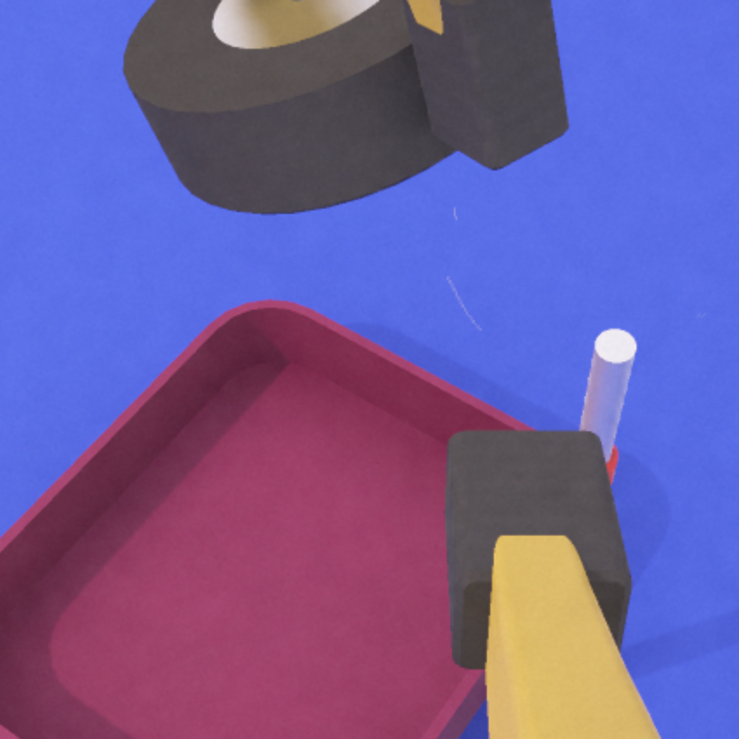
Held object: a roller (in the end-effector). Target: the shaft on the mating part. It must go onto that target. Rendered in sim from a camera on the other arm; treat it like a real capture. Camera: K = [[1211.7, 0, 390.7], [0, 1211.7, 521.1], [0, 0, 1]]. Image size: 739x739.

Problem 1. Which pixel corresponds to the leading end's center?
(353, 93)

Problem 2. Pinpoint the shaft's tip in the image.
(615, 345)

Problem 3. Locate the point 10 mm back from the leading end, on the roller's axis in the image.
(319, 7)

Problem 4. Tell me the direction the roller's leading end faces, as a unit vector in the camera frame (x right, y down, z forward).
[0.32, 0.62, 0.72]

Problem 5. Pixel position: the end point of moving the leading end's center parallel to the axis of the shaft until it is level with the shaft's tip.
(369, 283)

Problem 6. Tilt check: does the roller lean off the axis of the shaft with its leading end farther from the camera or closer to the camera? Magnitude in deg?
12° closer

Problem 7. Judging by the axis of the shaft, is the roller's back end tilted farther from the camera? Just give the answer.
yes

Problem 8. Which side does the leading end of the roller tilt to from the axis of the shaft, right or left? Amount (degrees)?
17° right

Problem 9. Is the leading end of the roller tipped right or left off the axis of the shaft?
right

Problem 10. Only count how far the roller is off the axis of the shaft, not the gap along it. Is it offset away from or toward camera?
Away

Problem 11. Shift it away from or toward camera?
Toward
